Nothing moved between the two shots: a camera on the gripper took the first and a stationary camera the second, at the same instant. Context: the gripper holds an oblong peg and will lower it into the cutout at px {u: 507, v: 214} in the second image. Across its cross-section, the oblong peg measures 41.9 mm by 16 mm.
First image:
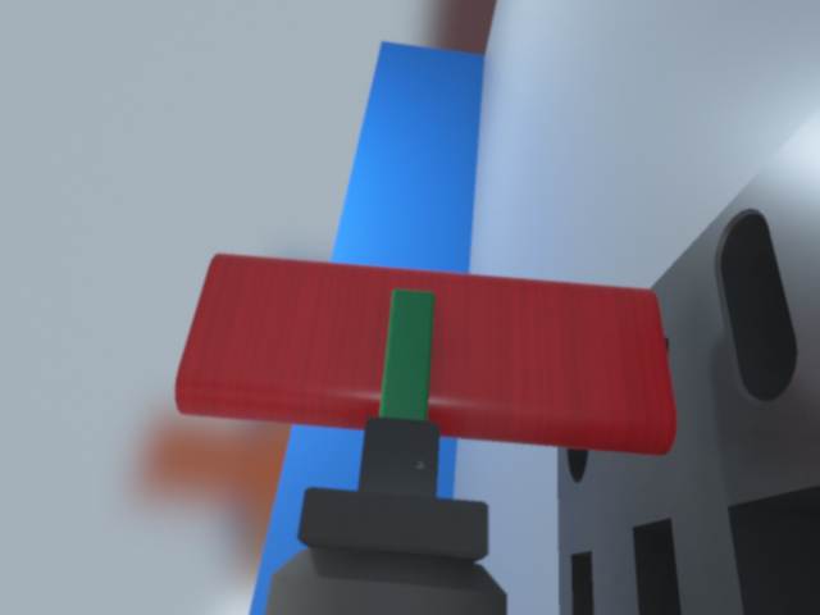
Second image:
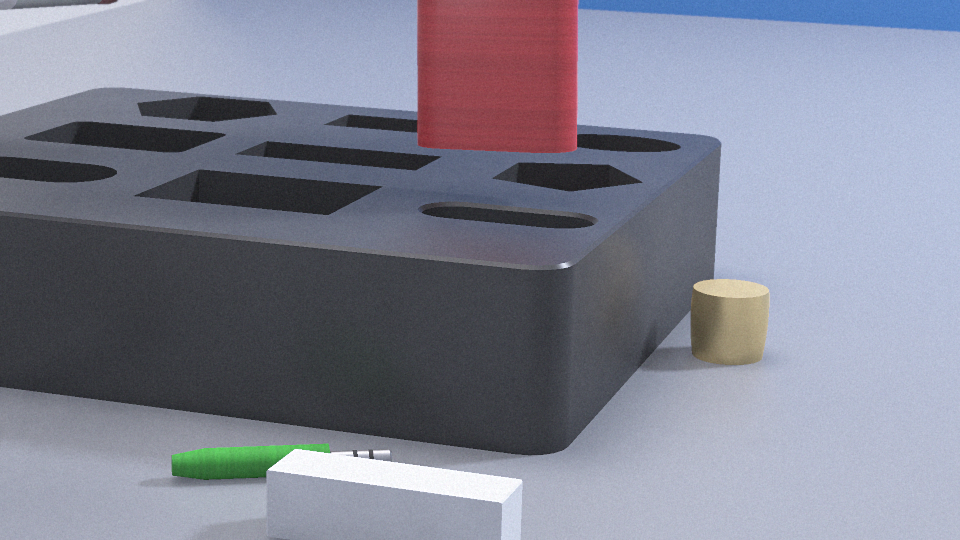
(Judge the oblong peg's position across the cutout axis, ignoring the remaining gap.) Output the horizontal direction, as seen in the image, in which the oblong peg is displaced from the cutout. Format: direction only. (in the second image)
left
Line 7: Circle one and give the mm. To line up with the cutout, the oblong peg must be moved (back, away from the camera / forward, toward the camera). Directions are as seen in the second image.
Forward, toward the camera, 22 mm
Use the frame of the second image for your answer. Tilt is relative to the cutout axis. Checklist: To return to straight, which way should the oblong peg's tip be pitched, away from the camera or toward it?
The tip should be pitched 3° away from the camera.
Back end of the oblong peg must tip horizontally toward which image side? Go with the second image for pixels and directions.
Right
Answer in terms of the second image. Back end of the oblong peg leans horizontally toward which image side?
Left
